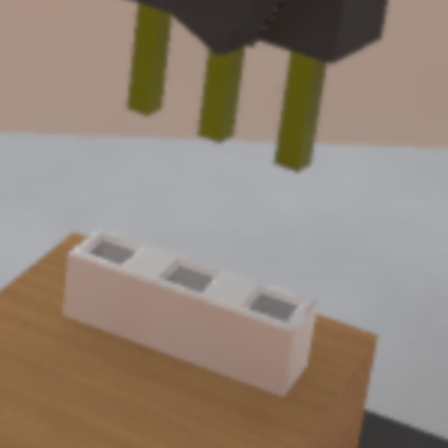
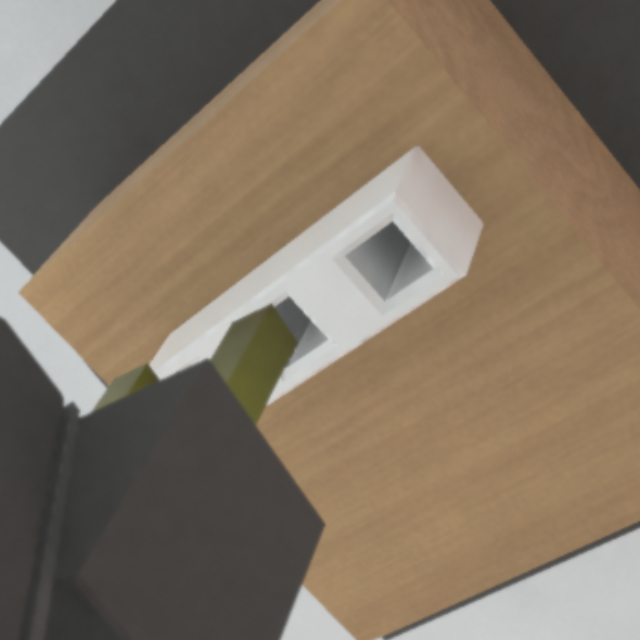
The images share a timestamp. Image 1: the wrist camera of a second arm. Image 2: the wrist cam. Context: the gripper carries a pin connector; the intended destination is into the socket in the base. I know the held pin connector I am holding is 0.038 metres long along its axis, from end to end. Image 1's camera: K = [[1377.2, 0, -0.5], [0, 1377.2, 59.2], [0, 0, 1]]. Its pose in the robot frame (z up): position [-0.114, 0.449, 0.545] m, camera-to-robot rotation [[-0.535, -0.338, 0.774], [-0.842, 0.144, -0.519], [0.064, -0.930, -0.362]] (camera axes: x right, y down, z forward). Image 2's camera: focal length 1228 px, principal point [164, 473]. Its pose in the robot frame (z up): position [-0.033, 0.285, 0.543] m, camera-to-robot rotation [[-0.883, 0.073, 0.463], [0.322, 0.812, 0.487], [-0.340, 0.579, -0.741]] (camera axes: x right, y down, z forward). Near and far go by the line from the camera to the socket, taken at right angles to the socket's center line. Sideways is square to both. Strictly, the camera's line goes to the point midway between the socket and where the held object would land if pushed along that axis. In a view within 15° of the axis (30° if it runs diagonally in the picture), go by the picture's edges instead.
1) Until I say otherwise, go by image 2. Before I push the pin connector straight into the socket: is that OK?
Not yet. Twist the pin connector 10° counterclockwise, as seen from its tail end. Shift the pin connector 8 mm right and 1 mm farther from the camera. Then slide it straight in.

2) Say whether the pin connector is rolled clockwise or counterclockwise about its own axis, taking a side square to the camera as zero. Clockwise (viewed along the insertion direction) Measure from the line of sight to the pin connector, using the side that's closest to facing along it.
Clockwise
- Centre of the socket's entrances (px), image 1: [190, 275]
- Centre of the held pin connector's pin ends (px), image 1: [215, 135]
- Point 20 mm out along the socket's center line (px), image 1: [207, 142]
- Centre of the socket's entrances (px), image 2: [285, 336]
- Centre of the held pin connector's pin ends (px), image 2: [143, 388]
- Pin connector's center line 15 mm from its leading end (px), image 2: [69, 502]
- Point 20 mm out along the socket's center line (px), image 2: [217, 463]
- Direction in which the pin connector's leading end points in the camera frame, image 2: [0.34, -0.58, 0.74]
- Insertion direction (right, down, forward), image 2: [0.34, -0.58, 0.74]
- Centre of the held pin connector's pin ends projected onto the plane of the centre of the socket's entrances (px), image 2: [213, 284]
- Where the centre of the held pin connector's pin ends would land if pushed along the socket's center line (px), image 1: [200, 248]
